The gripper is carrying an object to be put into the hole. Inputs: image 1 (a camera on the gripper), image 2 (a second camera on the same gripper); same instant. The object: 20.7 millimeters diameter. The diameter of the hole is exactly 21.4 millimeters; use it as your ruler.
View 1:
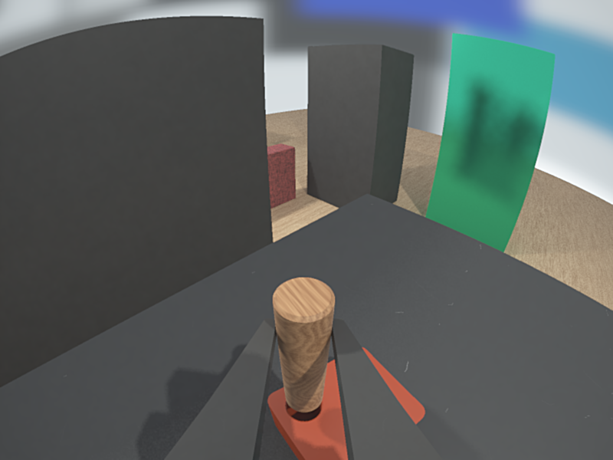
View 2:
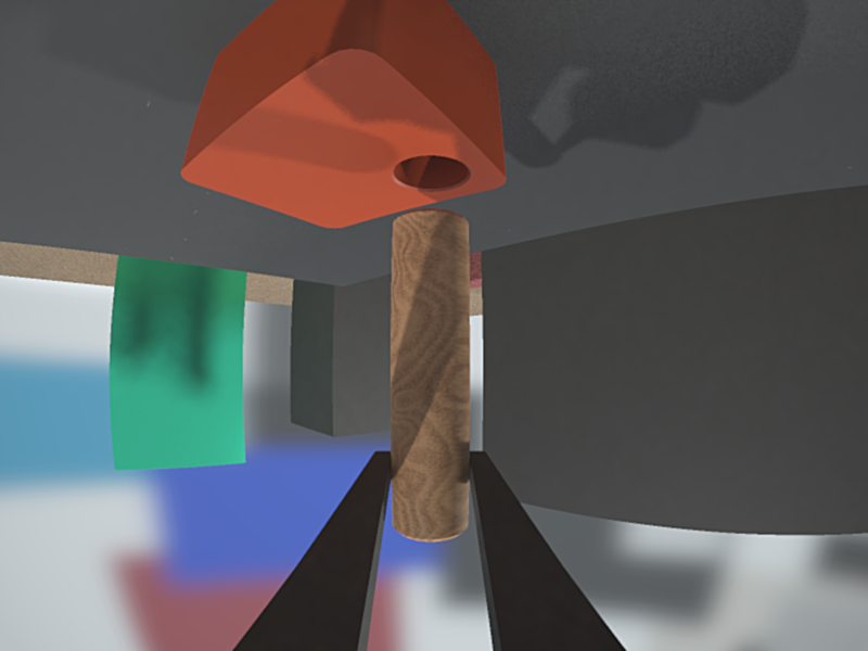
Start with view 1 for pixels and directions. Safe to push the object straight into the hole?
Yes. It's lined up and straight, so slide it straight in.
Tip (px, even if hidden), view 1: (304, 396)
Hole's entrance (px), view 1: (304, 405)
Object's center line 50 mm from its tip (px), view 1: (303, 351)
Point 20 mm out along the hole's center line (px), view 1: (304, 392)
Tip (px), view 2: (430, 220)
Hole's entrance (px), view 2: (430, 175)
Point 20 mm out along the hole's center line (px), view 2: (430, 240)
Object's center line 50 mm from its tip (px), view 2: (430, 406)
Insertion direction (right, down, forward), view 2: [0.00, -1.00, 0.10]
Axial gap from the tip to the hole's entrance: 14.0 mm
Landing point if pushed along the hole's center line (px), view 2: (430, 175)
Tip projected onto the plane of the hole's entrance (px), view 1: (304, 404)
